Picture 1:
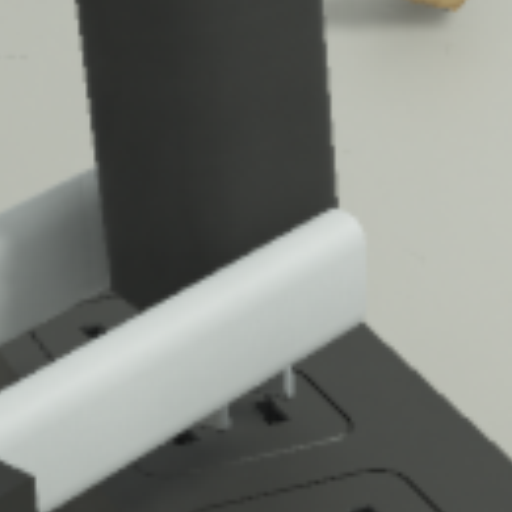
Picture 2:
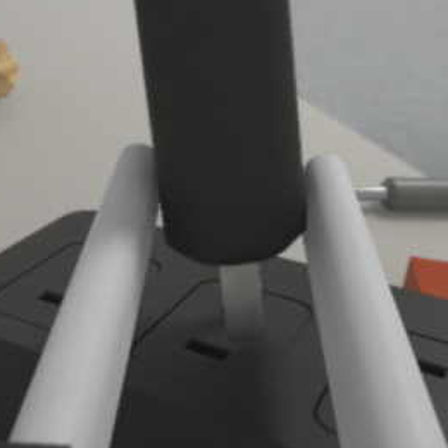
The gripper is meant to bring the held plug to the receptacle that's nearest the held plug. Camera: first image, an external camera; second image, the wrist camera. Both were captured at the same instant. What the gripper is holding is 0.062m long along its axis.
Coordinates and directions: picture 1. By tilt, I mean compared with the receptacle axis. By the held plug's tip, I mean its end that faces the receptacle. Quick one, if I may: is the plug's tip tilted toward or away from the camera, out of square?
Toward
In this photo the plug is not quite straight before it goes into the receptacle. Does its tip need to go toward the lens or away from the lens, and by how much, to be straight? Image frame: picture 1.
Away from the lens, 6°
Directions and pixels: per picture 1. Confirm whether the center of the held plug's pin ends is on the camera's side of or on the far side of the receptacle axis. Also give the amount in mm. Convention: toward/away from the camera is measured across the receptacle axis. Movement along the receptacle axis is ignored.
camera's side, 3 mm
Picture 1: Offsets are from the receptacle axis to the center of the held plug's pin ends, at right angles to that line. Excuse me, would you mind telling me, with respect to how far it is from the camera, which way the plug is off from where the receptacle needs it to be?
Too near the camera
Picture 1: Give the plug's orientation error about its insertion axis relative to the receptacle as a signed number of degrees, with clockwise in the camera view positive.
-28°
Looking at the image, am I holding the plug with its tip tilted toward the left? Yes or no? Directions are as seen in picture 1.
No
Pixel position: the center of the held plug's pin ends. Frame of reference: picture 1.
[241, 410]
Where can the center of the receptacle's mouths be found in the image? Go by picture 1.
[223, 420]
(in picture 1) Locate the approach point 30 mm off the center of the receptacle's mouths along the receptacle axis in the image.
[209, 203]
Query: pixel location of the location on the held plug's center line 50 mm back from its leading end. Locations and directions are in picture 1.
[201, 17]
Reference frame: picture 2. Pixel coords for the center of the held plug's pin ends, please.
[246, 318]
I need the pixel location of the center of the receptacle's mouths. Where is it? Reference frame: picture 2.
[224, 329]
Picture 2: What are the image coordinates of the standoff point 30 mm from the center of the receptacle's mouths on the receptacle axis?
[224, 171]
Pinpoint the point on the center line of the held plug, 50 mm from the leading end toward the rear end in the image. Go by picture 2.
[216, 35]
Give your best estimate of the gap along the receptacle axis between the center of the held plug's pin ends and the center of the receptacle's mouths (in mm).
3 mm
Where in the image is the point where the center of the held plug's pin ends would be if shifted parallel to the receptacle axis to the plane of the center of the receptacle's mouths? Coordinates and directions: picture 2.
[246, 331]
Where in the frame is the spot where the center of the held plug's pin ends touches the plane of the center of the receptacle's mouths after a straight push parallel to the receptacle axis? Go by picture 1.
[242, 429]
